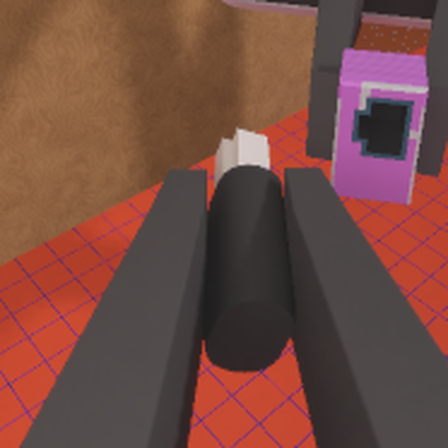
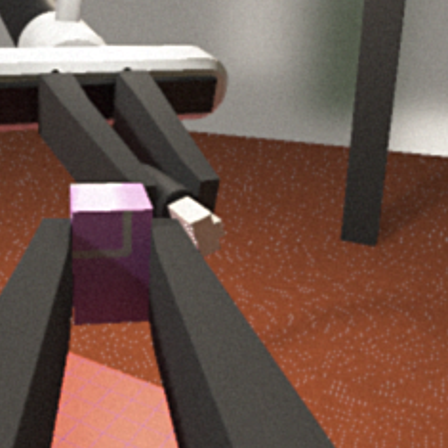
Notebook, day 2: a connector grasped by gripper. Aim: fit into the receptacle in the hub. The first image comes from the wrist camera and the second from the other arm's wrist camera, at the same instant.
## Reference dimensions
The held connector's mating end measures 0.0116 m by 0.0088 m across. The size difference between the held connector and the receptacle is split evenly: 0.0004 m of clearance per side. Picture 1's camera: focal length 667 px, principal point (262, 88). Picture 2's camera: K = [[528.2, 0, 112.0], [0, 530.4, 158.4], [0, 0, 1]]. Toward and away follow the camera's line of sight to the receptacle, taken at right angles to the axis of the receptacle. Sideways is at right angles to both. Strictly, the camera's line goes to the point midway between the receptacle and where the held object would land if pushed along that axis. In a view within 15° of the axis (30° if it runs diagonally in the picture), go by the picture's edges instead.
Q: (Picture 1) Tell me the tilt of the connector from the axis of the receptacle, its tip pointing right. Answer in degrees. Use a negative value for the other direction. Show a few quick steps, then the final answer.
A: Tip at (243, 153)
30 mm back along its center line: (246, 253)
If it were straight, that would be at (210, 244)
The difference has a component of 36.6 px right
At about 5.66 px/mm, that's 36.6 / 5.66 = 6.5 mm
Its back end leans asin(6.5 / 30) = 13° that way, so its tip points left
=> -13
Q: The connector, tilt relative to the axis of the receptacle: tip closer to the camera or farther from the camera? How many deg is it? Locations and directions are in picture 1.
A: Closer, 2°
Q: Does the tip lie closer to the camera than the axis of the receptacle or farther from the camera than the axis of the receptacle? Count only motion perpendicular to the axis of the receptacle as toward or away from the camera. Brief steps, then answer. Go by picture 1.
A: Picture 1: tip at (243, 153), receptacle at (386, 129)
Picture 2: tip at (206, 236), receptacle at (99, 219)
Let g be the gap along the axis, d the offset away from picture 1's camera, and s the offset to the right in picture 1
s ≈ -28.7 mm
In picture 1 it looks 5.7 mm out along the axis: 0.51 g + 0.85 d + 0.17 s = 5.7
In picture 2 it looks -9.6 mm out along the axis: 0.41 g - 0.91 d + 0.06 s = -9.6
Solving: g = 3.6 mm, d = 10.3 mm
=> Farther
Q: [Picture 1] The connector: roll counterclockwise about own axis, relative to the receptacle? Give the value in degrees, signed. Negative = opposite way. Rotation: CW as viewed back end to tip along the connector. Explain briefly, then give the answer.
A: Across its tip, its midline runs from (223, 147) to (262, 158)
Matched to the receptacle, that would run from (222, 153) to (263, 152)
So it's rolled about 19° clockwise
=> -19
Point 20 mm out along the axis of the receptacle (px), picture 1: (385, 184)
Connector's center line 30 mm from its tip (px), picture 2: (163, 202)
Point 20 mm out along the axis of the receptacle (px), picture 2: (94, 191)
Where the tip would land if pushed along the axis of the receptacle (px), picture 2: (209, 242)
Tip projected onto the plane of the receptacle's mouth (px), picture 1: (246, 144)
